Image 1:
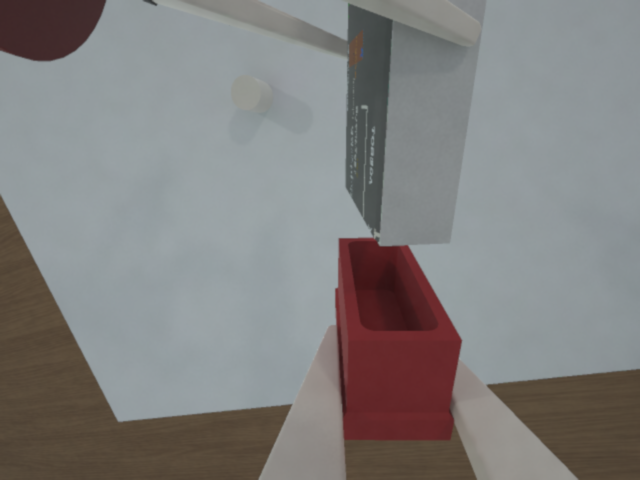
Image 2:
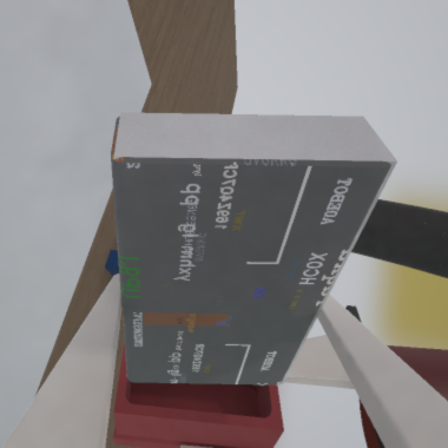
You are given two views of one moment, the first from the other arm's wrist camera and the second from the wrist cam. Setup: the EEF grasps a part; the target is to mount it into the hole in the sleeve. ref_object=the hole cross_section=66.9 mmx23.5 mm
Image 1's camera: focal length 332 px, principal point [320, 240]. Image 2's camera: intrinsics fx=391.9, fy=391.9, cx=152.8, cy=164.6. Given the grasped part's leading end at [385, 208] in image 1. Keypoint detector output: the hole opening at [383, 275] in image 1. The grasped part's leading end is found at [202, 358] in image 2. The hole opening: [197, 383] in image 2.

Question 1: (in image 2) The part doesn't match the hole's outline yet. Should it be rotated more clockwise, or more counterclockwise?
It should be rotated more clockwise.
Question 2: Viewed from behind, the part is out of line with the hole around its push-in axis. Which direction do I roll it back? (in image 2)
Clockwise
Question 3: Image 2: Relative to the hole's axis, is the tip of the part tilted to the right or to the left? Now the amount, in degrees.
0 degrees
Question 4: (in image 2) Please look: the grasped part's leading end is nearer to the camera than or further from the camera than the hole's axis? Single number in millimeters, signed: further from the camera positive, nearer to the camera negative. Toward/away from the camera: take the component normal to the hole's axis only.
-1
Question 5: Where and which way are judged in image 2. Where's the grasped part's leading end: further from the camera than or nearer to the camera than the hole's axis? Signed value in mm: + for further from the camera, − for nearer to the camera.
-1
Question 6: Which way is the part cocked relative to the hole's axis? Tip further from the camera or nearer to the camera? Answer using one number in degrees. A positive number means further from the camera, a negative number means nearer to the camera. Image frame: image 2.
0
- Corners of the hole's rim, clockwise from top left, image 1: [347, 241], [396, 240], [442, 330], [361, 331]
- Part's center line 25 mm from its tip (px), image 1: [390, 134]
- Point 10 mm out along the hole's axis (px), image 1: [385, 251]
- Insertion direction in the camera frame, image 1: [0.01, 0.92, 0.39]
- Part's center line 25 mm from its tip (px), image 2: [208, 328]
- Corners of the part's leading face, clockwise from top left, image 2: [130, 336], [271, 338], [282, 383], [127, 380]
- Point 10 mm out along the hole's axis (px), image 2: [199, 374]
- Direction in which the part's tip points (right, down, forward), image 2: [-0.01, 0.78, 0.63]
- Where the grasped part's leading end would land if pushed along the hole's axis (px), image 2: [197, 385]
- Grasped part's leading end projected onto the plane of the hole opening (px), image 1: [381, 275]
